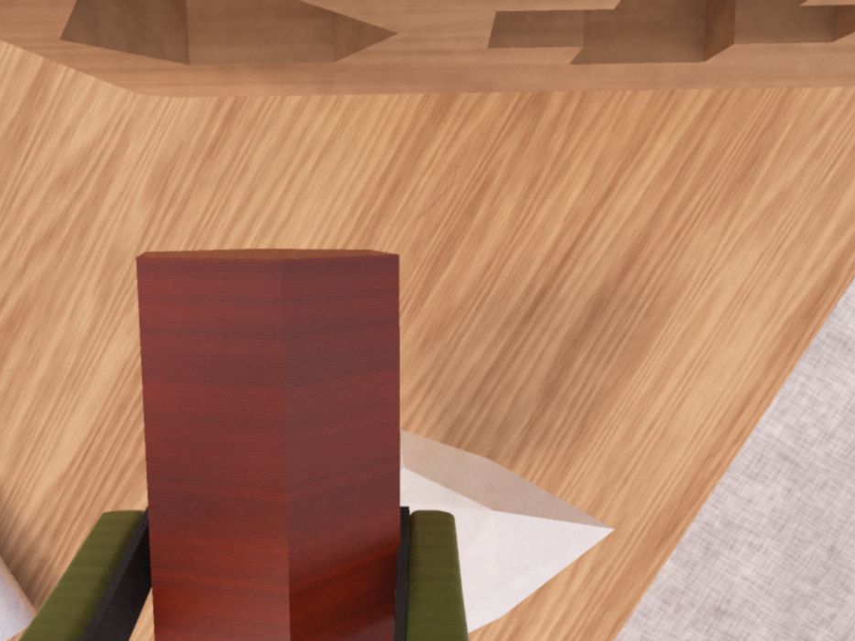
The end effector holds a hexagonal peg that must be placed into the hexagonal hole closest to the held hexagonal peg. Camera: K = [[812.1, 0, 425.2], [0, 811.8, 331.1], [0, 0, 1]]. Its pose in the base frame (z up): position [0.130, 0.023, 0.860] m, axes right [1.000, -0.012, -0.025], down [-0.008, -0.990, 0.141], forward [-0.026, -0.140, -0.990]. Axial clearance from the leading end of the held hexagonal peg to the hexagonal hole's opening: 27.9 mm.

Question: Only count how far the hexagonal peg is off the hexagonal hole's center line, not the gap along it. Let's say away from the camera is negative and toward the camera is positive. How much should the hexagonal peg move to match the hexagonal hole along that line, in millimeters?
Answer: +8.1 mm
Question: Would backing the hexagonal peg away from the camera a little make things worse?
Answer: Yes
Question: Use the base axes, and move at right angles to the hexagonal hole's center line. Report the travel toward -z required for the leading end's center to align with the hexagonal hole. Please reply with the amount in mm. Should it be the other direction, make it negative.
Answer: -8.8
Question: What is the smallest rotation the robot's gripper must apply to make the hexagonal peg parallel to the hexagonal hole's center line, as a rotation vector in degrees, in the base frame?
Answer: [0, 0, 1]
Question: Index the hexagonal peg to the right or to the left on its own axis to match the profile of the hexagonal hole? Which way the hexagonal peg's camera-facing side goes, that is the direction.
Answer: right
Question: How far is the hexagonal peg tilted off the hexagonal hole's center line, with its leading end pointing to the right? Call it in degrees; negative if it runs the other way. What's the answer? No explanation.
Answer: 0.7
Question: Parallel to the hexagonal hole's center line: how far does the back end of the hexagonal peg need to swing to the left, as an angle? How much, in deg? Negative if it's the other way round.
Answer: -0.7
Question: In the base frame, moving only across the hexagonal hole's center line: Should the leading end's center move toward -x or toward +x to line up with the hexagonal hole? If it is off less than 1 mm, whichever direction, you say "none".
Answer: -x
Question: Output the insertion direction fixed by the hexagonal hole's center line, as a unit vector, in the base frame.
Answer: [0.00, 1.00, 0.00]
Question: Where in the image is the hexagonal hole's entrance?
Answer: (228, 36)
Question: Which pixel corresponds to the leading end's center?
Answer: (266, 253)
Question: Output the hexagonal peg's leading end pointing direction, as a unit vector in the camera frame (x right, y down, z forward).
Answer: [0.00, -0.99, -0.14]
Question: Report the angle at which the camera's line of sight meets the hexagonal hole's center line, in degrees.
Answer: 78.2
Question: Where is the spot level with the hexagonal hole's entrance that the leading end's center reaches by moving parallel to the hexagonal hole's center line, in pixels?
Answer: (258, 50)
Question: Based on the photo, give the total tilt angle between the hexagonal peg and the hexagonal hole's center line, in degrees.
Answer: 0.7
